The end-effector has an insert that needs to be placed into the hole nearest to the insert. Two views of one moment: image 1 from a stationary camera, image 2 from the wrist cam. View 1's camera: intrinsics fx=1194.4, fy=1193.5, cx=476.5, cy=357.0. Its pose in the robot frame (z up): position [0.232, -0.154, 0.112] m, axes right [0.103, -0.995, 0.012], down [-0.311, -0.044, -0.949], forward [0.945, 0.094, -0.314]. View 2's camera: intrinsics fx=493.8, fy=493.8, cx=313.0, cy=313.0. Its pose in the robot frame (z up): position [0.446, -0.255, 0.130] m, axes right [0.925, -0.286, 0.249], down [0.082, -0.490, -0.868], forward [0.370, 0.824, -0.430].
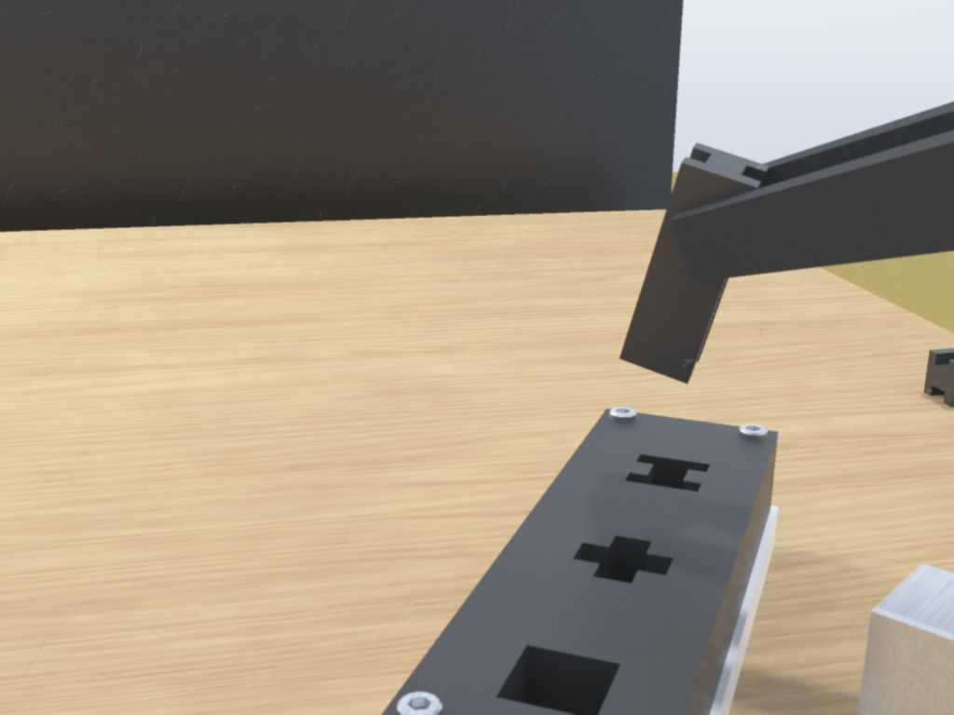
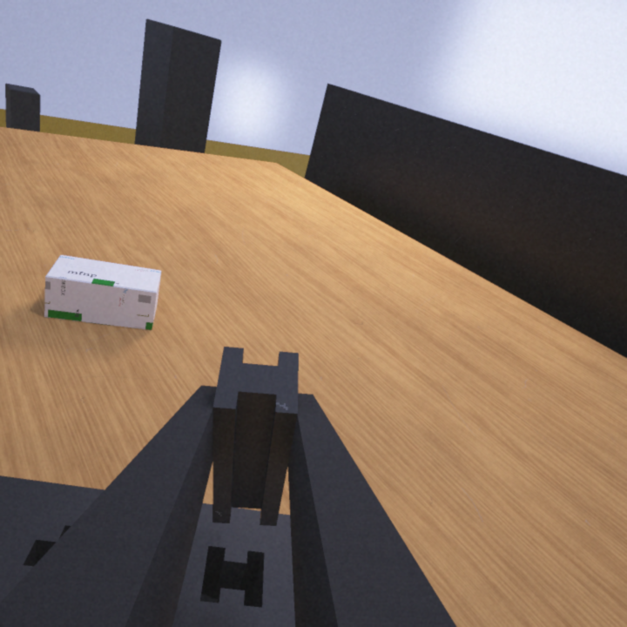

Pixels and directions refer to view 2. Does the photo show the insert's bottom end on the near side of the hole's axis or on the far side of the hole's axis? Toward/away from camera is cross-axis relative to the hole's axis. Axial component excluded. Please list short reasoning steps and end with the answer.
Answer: View 2: tip at x=247, y=494, hole at x=234, y=575
View 1: tip at x=661, y=356, hole at x=668, y=472
Let g be the gap along the axis, d the offset away from view 2's camera, and s the offset to the right in view 2
s ≈ -2.2 mm
In view 2 it looks 18.1 mm out along the axis: 0.58 g + 0.81 d + 0.01 s = 18.1
In view 1 it looks 24.7 mm out along the axis: 0.92 g + 0.13 d + 0.38 s = 24.7
Solving: g = 27.4 mm, d = 2.8 mm
Final answer: Far side
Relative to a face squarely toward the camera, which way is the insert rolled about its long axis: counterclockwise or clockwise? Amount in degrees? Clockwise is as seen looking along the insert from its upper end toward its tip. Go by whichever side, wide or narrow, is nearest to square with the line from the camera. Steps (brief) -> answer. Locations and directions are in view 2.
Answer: Across its tip, its midline runs from x=217, y=492 to x=277, y=496
Square to the camera, that would run from x=217, y=492 to x=277, y=496
So it's rolled about 0°
Final answer: 0°
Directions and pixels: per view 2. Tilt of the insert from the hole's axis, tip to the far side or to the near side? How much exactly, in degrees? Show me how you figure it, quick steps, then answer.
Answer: If it were straight, the insert would be seen about 43° from end-on
It's seen about 28° from end-on
Its upper end leans 43 - 28 = 15° to the near side, so its tip points to the far side
Final answer: 15° to the far side
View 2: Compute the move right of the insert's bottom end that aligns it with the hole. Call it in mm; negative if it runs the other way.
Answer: +2.2
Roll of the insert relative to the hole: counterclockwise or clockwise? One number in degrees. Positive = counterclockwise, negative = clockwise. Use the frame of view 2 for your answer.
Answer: 0
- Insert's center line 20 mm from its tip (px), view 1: x=688, y=275
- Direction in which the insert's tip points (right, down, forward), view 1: [-0.21, 0.85, 0.49]
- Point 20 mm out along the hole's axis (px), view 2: x=248, y=525
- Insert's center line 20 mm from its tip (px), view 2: x=251, y=450
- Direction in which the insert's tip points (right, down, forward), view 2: [-0.14, 0.74, 0.66]
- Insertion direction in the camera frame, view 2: [-0.25, 0.87, 0.43]
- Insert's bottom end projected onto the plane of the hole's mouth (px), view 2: x=228, y=564
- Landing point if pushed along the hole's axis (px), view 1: x=653, y=473
